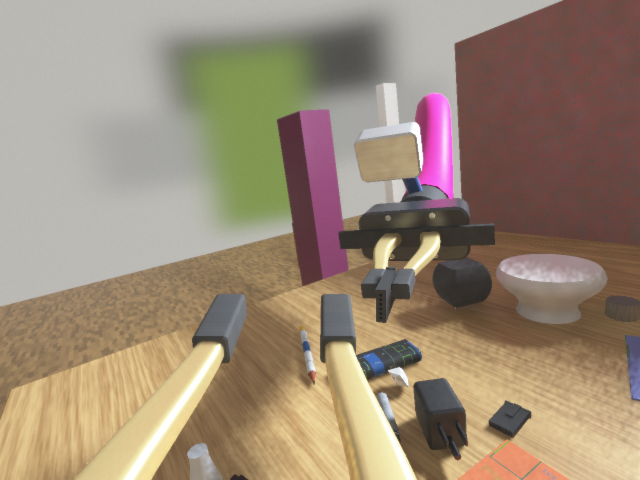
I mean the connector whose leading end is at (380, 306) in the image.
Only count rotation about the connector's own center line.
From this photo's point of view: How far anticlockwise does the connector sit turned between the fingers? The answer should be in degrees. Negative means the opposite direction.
-5
